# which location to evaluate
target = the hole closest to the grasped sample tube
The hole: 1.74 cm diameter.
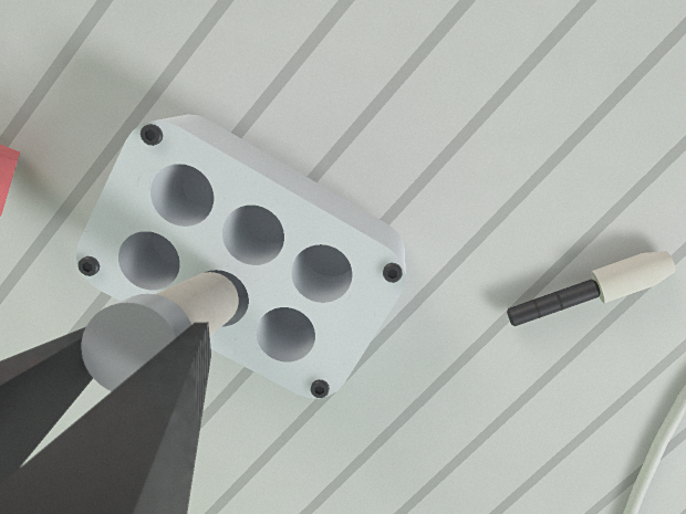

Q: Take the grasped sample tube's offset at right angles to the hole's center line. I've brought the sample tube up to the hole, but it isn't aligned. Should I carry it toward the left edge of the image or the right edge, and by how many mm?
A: The right edge, 1.0 mm
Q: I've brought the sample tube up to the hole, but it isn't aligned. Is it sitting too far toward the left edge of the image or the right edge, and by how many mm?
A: The left edge, 1.0 mm
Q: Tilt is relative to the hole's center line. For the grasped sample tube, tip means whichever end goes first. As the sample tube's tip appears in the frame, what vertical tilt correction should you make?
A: Tip tilted up
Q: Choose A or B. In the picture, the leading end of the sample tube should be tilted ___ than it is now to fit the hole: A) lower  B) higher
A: B
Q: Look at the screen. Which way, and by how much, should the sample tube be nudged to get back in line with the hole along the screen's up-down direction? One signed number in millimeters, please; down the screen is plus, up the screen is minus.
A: +1.0 mm
